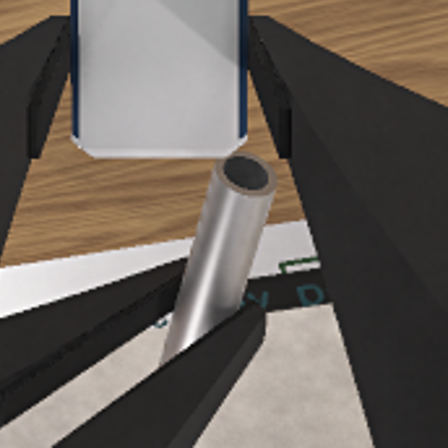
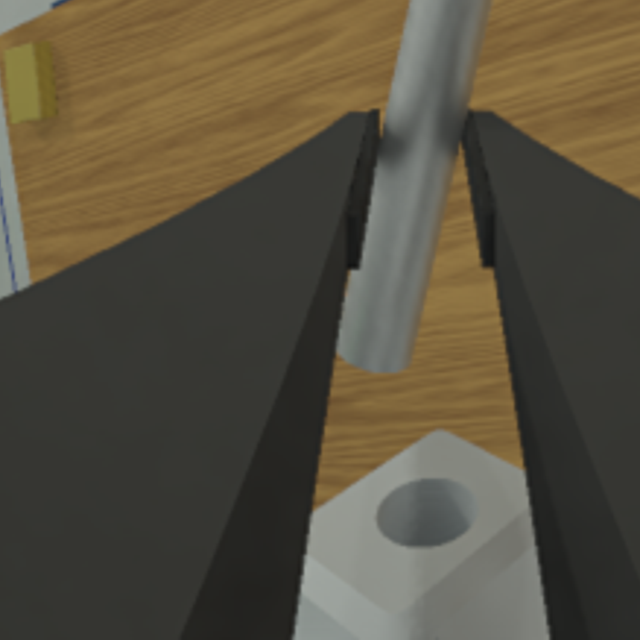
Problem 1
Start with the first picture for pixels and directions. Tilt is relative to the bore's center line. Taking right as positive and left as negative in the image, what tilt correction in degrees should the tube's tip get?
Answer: -12°
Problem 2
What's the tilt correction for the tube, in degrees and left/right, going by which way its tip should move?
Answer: 12° left
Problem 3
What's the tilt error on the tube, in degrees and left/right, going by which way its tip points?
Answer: 12° right
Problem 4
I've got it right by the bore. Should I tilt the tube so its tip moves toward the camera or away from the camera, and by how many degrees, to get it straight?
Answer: Tip away from the camera, 12°
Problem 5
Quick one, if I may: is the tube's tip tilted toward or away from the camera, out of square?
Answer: Toward
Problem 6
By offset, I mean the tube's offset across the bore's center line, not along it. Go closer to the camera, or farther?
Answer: Closer.
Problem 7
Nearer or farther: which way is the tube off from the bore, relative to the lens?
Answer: Farther
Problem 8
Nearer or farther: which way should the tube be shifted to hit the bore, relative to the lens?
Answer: Nearer
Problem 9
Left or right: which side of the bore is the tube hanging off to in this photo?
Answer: right
